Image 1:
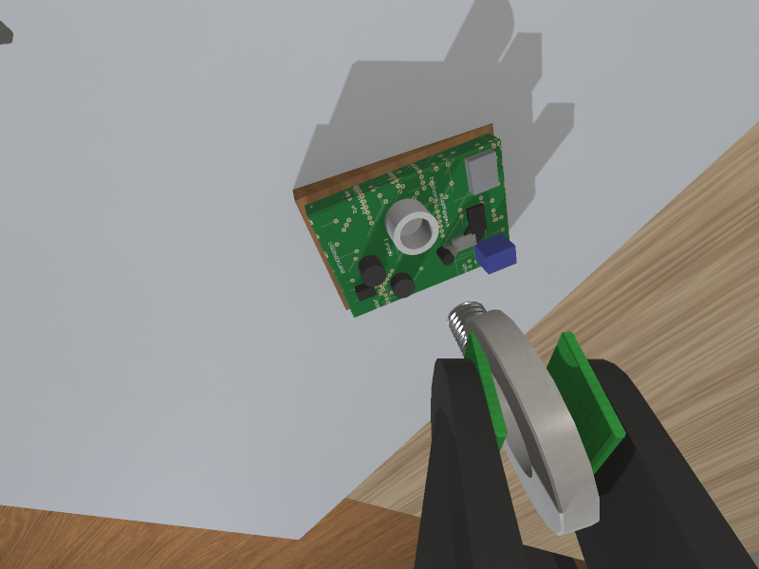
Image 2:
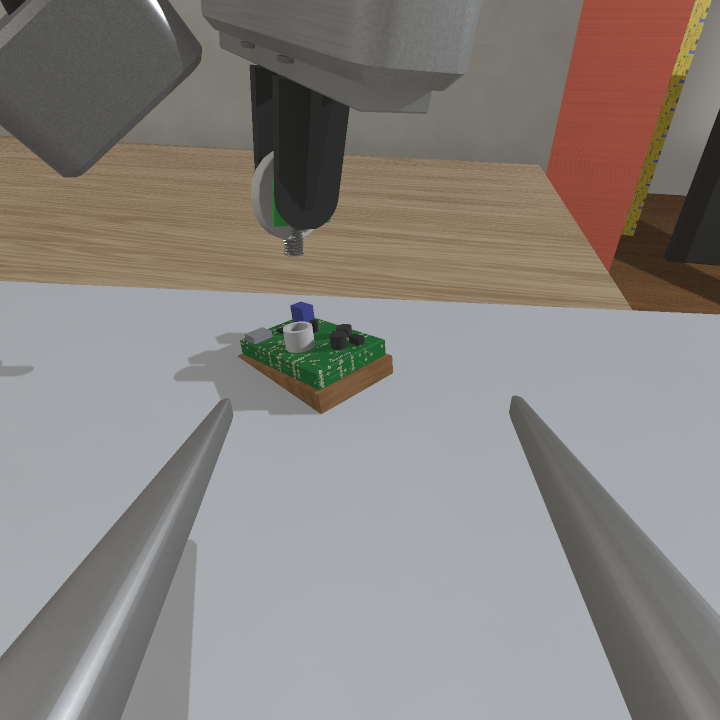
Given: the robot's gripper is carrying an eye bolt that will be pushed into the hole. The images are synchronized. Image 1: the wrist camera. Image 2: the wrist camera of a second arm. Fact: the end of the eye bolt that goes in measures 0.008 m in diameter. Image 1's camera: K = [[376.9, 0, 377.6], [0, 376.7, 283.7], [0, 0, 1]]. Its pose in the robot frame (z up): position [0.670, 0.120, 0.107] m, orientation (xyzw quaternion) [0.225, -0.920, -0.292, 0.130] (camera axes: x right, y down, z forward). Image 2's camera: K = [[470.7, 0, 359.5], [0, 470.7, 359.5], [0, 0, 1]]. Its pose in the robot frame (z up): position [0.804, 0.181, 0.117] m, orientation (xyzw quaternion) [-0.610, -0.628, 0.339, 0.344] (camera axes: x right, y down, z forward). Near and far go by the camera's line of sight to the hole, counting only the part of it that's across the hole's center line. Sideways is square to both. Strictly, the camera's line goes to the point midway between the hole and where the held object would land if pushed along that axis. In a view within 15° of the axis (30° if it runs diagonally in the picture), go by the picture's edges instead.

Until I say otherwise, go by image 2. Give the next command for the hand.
Swing the eye bolt's tail end 6 degrees left, pivoting on its leading end. Move the eye bolt 3.1 mm left and 1.1 mm towards the camera. Then slide it straight in.
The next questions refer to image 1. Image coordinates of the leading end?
(465, 315)
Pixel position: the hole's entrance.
(416, 234)
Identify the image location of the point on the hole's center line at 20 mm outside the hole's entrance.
(446, 274)
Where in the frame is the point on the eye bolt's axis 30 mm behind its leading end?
(544, 460)
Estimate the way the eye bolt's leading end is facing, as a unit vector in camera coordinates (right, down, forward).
[-0.20, -0.62, 0.76]
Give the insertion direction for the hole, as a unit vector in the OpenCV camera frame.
[-0.25, -0.55, 0.80]
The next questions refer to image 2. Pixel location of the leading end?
(294, 254)
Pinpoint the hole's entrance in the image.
(297, 327)
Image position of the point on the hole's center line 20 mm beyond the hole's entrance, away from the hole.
(290, 281)
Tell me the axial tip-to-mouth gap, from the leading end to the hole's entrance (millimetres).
30.3 mm
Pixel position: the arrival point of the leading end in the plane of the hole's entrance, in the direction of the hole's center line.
(304, 325)
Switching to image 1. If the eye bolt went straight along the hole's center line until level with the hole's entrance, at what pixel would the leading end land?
(416, 245)
